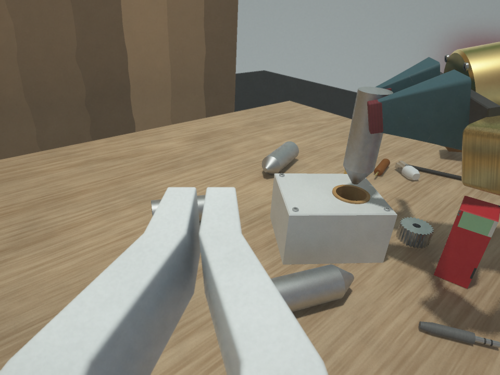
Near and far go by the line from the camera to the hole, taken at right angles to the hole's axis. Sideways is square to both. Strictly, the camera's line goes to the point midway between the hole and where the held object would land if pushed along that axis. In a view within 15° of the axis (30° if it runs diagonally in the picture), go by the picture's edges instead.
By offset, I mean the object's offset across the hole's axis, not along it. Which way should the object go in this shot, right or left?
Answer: It should go left.
